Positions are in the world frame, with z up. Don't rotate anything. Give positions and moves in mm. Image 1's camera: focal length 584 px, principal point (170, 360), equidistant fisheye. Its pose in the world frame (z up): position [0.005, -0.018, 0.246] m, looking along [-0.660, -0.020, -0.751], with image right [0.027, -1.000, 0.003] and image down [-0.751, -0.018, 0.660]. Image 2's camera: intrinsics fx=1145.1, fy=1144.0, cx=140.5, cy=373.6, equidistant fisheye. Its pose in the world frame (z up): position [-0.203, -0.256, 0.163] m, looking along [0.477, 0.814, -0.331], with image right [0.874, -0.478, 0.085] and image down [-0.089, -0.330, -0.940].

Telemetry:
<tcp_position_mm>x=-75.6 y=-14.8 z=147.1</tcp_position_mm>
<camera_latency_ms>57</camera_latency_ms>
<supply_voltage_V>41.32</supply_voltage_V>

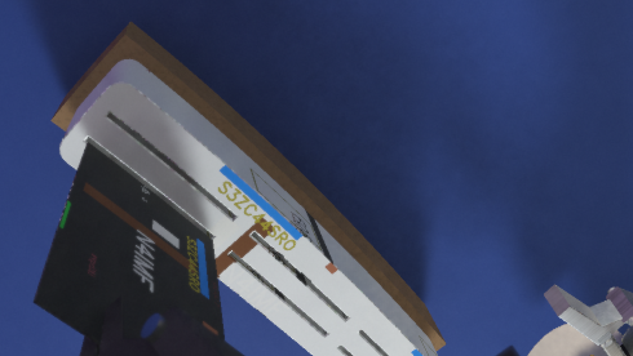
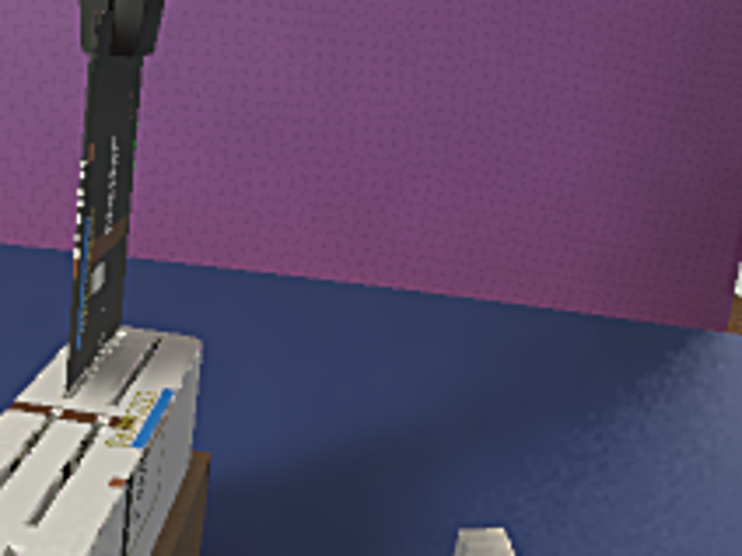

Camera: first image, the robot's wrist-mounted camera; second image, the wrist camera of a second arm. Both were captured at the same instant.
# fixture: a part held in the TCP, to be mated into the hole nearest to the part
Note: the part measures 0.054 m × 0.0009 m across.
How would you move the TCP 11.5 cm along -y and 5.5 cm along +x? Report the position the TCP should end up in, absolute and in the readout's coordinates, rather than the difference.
x=-20.6 y=-129.8 z=147.1
